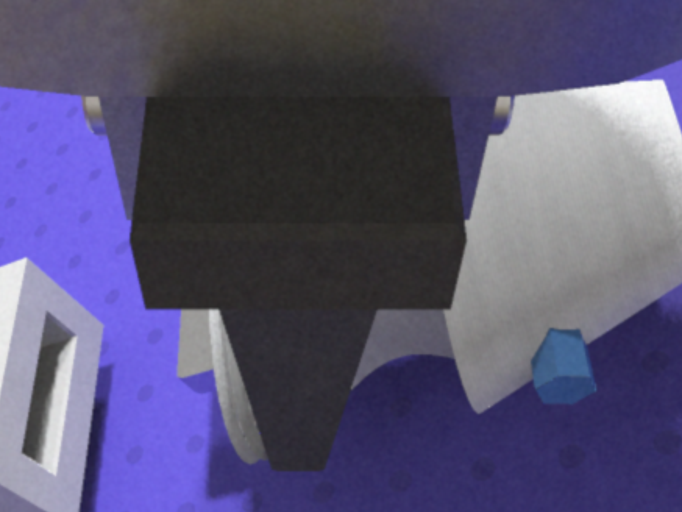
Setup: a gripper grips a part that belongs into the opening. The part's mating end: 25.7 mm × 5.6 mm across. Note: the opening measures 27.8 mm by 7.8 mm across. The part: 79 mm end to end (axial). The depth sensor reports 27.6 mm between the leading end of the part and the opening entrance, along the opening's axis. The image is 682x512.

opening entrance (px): (51, 390)
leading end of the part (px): (189, 321)
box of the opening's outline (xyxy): [23, 314, 75, 471]
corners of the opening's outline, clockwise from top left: (48, 314), (75, 336), (54, 471), (23, 452)
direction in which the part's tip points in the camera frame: [-0.89, 0.25, 0.37]
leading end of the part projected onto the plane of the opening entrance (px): (56, 363)
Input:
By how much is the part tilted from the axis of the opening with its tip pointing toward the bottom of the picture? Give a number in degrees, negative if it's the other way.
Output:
0
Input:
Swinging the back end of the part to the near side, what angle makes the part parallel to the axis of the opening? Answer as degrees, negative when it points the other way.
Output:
0
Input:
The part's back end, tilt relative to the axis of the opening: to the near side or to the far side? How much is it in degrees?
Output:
0°
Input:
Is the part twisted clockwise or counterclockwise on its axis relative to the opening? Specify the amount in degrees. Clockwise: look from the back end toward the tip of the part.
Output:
counterclockwise, 1°
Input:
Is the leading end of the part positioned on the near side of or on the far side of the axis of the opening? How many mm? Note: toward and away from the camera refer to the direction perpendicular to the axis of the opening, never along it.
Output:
far side, 3.8 mm
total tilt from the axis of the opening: 0°
